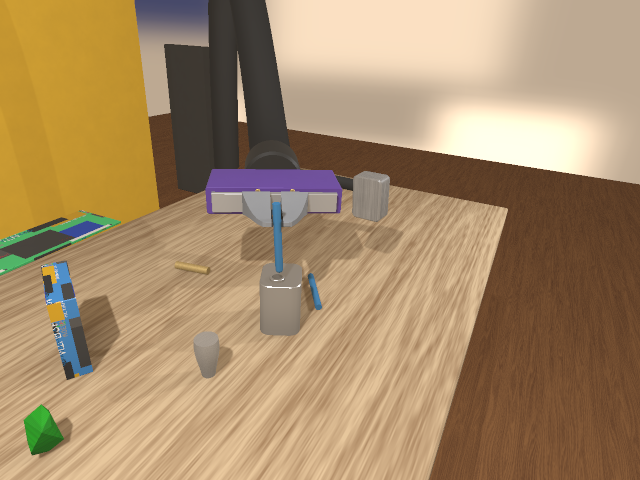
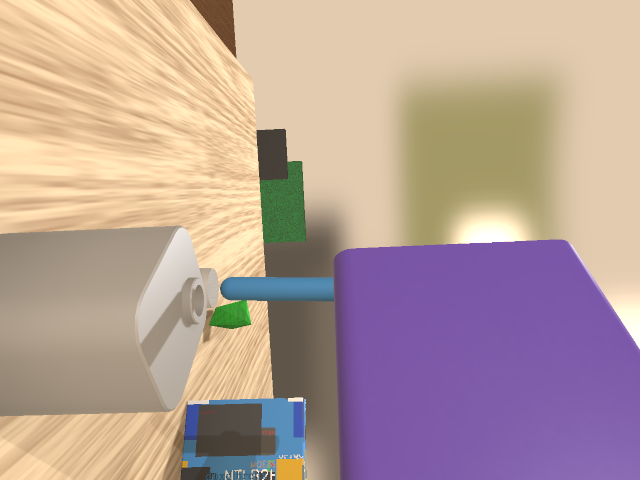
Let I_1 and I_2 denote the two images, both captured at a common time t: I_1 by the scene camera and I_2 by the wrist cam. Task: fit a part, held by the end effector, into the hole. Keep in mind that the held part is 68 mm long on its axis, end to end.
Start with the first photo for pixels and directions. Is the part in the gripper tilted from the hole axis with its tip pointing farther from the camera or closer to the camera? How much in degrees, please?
1° closer
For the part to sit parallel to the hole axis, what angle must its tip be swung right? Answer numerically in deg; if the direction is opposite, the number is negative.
-3
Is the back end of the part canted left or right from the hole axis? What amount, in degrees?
3° left
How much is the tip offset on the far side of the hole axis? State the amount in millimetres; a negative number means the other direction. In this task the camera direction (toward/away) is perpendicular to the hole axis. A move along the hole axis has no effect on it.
-2.9
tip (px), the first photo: [279, 272]
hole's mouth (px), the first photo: [277, 276]
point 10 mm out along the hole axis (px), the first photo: [277, 267]
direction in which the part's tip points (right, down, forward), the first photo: [0.00, 0.90, 0.43]
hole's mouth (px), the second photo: [199, 300]
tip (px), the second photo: [220, 288]
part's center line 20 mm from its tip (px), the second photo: [284, 289]
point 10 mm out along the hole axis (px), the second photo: [231, 299]
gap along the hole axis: 6.6 mm
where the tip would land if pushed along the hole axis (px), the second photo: [199, 289]
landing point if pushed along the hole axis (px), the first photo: [279, 278]
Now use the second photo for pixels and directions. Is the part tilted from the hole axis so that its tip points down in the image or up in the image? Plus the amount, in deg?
3° up
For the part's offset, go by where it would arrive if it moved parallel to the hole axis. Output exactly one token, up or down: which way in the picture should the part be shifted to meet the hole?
down
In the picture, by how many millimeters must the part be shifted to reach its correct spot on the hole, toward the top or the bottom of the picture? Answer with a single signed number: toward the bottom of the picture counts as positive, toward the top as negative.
+3.4 mm
